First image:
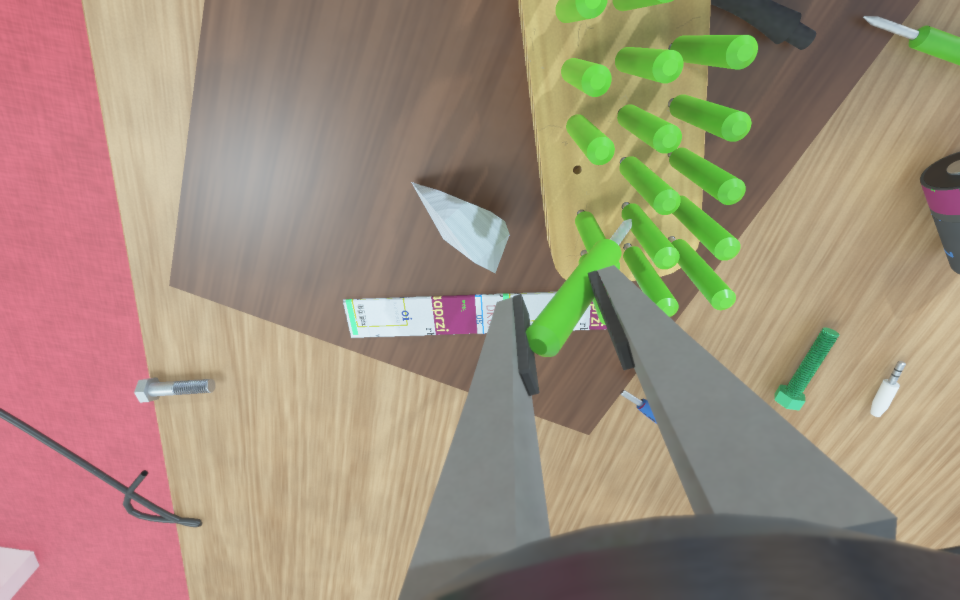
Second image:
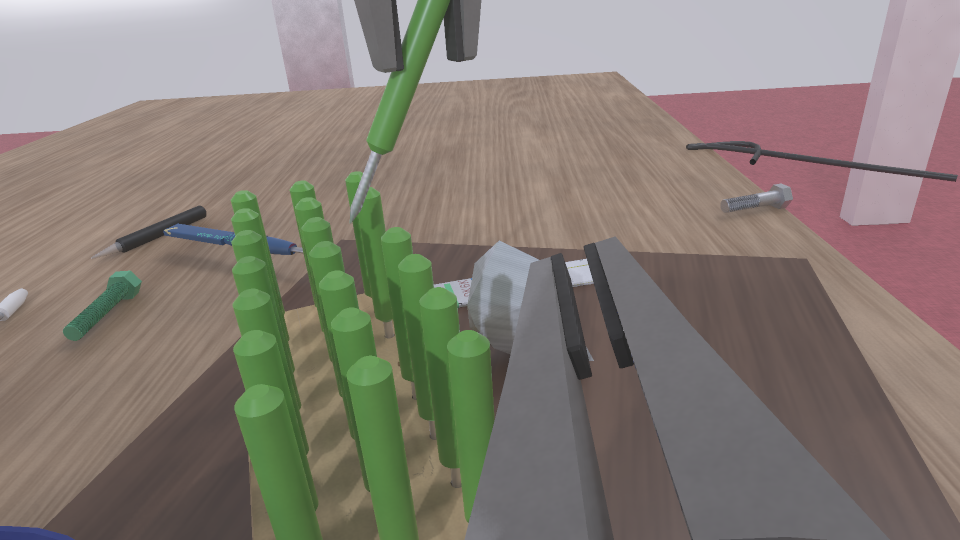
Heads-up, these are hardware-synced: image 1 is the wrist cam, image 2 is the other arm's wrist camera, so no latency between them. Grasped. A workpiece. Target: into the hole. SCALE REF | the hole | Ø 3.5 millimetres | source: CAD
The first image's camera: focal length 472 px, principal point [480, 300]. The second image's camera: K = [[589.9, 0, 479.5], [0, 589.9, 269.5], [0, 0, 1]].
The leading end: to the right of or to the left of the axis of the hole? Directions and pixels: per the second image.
Left
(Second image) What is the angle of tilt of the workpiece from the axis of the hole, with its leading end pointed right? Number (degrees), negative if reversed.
-28
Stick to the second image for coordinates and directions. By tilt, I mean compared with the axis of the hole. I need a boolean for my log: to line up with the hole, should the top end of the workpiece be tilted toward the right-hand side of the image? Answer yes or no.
no
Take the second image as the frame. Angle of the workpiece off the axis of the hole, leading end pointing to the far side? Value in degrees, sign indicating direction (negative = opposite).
-4
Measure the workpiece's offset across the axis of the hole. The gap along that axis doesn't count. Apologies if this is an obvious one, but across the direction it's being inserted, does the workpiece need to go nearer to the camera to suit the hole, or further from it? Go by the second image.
nearer
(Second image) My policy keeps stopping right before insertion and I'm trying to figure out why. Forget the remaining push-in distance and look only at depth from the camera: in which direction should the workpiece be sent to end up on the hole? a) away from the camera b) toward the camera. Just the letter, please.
b
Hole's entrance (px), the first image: [577, 169]
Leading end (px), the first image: [630, 219]
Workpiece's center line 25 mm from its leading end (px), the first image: [605, 254]
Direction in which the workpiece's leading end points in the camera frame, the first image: [0.50, -0.49, 0.72]
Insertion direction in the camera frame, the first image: [0.03, -0.49, 0.87]
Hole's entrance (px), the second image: [402, 363]
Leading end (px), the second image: [350, 223]
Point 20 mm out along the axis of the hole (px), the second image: [394, 310]
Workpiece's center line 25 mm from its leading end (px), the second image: [381, 141]
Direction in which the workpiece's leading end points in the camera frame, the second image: [-0.40, 0.88, 0.27]
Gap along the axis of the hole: 48.8 mm
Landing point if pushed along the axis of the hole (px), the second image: [374, 362]
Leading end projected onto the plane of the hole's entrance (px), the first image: [599, 177]
